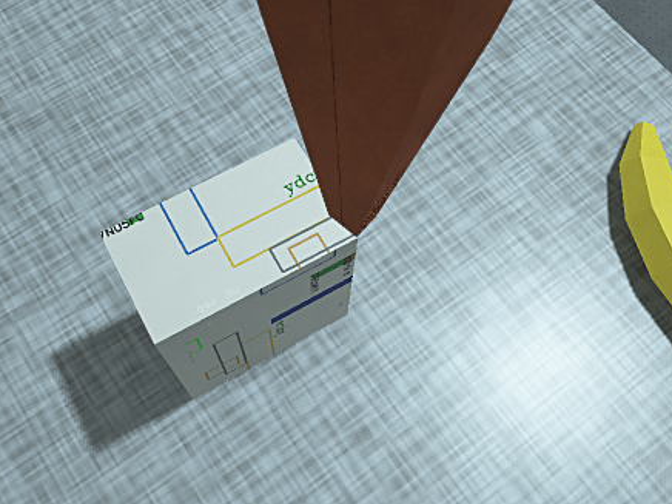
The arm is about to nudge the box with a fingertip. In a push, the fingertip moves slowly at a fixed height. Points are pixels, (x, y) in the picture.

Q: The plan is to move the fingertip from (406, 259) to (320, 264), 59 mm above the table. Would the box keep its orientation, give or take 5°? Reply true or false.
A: true
